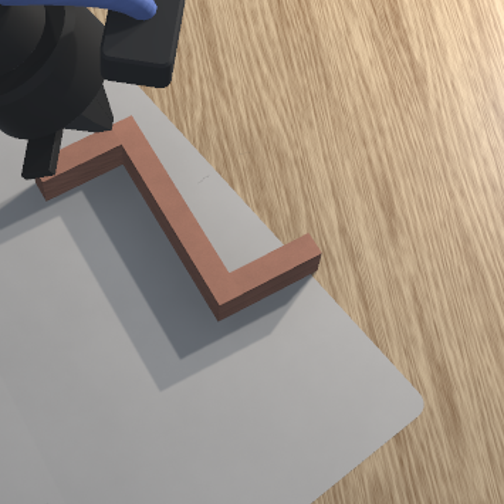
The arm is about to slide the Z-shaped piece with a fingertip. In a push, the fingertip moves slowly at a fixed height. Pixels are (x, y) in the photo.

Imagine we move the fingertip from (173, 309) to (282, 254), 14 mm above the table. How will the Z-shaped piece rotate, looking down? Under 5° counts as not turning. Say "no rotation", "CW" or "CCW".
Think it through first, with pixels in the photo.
In the photo, it goes mostly right.
The center of mass is at (174, 216).
The push's line passes below the center of mass.
Pushing right, below the center of mass, turns it counterclockwise.
Answer: CCW
